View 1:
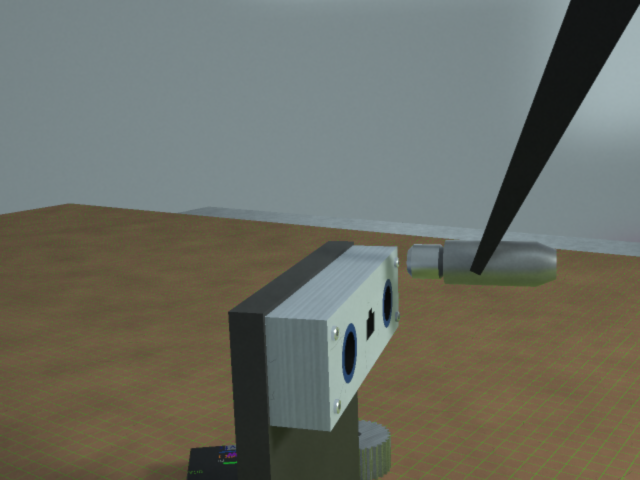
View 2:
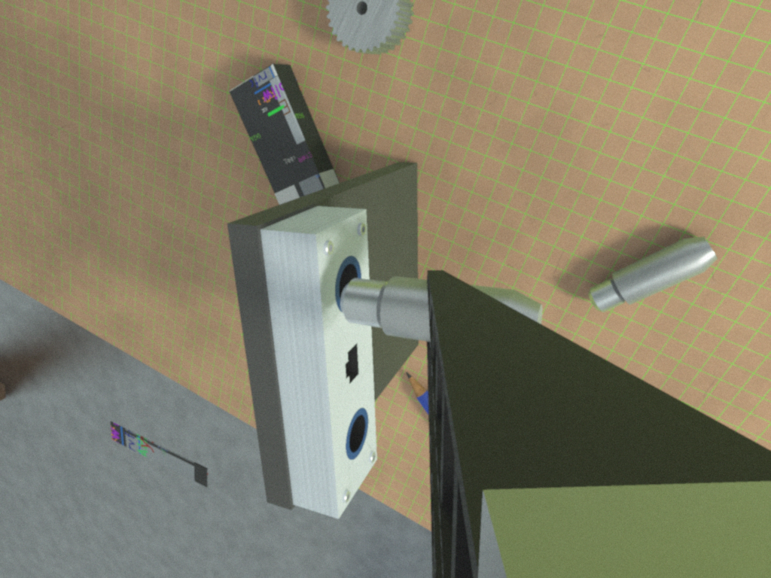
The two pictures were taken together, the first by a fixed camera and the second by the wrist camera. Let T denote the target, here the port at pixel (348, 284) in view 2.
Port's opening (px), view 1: [387, 303]
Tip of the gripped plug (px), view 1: [408, 261]
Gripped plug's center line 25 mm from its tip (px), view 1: [475, 262]
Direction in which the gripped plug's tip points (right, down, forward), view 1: [-0.96, -0.01, 0.28]
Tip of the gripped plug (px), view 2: [347, 299]
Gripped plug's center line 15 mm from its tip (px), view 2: [395, 306]
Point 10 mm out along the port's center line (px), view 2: [376, 288]
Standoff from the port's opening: 8.1 mm
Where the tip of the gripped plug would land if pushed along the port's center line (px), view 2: [323, 296]
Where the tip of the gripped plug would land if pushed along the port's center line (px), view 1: [387, 260]
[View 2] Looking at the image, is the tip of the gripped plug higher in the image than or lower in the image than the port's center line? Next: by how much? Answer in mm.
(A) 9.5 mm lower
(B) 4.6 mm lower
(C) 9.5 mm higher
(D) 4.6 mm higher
B
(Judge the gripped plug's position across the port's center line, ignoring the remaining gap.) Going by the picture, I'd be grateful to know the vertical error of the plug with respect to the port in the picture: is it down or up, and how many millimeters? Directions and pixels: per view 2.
Down, 4.6 mm
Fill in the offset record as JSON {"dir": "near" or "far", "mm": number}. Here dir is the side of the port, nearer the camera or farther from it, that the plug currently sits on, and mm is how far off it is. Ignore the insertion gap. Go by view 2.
{"dir": "near", "mm": 15.9}
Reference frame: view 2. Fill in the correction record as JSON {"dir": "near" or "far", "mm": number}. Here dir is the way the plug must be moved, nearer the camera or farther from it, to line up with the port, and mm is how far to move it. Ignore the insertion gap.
{"dir": "far", "mm": 15.9}
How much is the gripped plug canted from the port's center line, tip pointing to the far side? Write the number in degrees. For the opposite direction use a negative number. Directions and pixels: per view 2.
1
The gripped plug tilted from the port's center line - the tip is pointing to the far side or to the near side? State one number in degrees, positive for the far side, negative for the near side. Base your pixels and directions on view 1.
0
